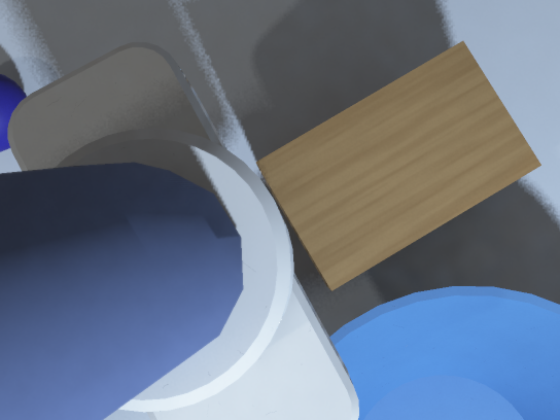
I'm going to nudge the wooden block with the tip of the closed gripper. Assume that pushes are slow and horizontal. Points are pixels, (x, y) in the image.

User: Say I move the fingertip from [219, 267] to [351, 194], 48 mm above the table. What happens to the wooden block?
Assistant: It slides along with almost no turn.
